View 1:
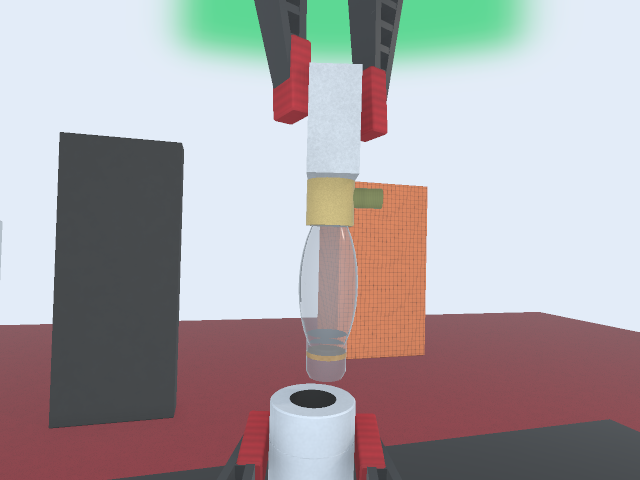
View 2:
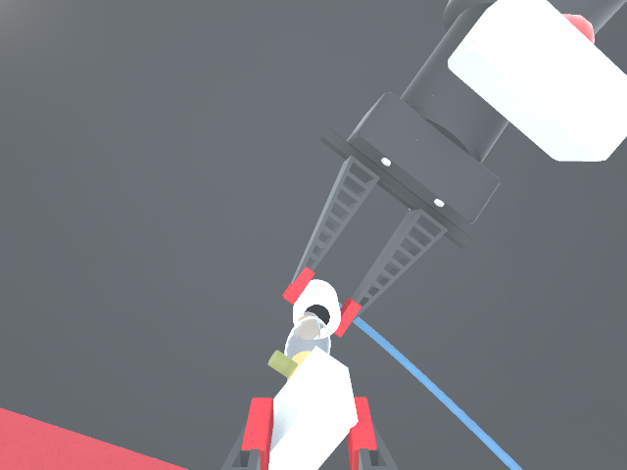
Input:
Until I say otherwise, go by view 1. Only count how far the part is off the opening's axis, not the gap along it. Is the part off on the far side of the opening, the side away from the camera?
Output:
Yes

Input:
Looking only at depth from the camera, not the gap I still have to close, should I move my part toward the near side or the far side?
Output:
Toward the near side.

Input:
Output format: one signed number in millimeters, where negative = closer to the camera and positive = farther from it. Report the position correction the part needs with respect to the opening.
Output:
-3

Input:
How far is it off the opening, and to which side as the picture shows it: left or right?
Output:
3 mm to the right

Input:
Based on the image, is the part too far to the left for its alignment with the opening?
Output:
No
